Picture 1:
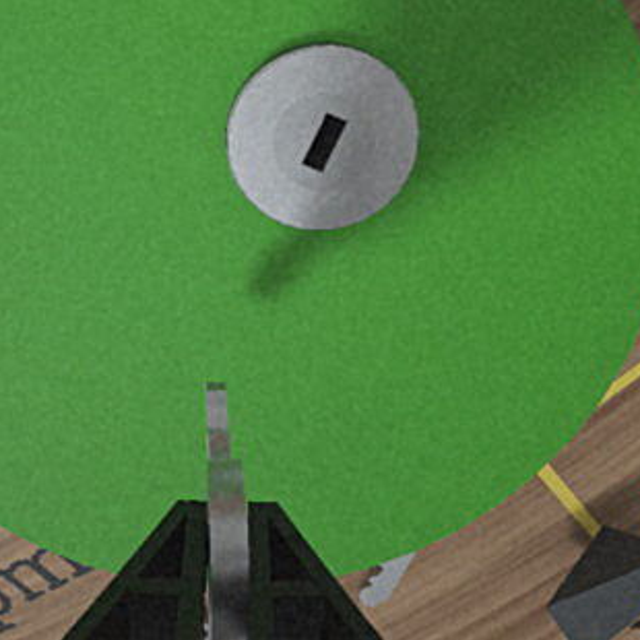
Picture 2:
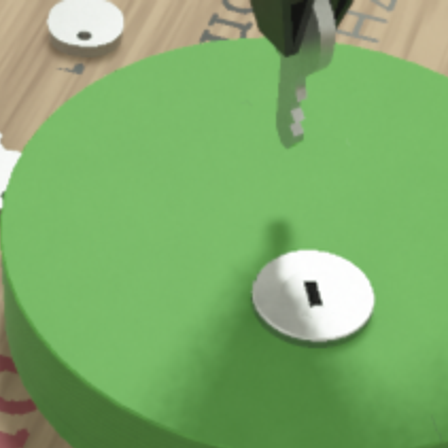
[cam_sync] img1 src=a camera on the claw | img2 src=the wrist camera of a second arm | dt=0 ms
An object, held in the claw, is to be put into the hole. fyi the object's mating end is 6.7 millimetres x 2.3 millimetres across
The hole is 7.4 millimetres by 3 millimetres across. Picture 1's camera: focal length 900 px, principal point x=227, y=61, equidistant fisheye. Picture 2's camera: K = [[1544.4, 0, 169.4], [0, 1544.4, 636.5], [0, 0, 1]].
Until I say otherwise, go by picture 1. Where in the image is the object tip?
x=214, y=388
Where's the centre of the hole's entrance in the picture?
x=324, y=142
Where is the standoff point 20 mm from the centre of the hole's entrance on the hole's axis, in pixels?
x=345, y=206
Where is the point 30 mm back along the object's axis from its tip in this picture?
x=225, y=559
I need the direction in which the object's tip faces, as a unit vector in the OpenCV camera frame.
[-0.05, -0.26, 0.96]
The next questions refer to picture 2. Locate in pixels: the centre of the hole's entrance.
x=313, y=293
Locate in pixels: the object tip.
x=288, y=144
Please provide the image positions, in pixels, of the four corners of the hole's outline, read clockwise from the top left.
x=302, y=280, x=316, y=279, x=324, y=306, x=309, y=307
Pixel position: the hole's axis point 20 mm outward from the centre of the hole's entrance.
x=326, y=216
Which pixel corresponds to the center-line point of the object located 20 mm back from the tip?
x=295, y=61
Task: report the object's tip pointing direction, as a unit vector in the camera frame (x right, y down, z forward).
[0.00, 0.53, 0.85]
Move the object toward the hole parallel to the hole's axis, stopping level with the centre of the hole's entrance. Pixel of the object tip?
x=283, y=180
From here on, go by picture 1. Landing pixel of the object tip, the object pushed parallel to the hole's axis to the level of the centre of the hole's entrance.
x=214, y=349
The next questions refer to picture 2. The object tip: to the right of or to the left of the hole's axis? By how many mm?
left, 9.5 mm
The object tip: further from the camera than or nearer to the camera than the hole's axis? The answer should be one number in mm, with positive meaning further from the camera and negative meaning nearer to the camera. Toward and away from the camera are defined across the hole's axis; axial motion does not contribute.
31.2
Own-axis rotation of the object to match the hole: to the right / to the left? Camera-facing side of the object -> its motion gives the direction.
left
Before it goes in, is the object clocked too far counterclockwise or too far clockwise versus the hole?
counterclockwise
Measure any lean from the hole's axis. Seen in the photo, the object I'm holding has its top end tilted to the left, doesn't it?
Yes
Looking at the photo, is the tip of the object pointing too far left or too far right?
It's pointing too far right.
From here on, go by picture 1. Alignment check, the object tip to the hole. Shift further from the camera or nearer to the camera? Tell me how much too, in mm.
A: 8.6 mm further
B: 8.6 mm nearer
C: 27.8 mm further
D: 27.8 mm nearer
D
